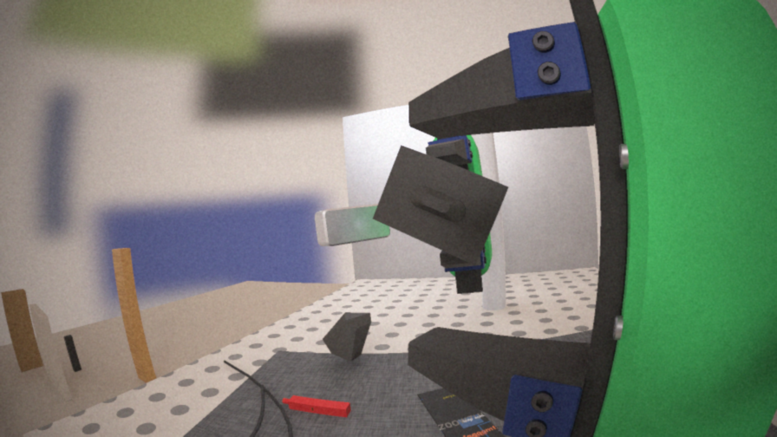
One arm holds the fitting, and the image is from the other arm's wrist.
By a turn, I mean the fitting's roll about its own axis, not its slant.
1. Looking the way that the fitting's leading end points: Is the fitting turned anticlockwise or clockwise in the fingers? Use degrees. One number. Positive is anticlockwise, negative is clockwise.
30
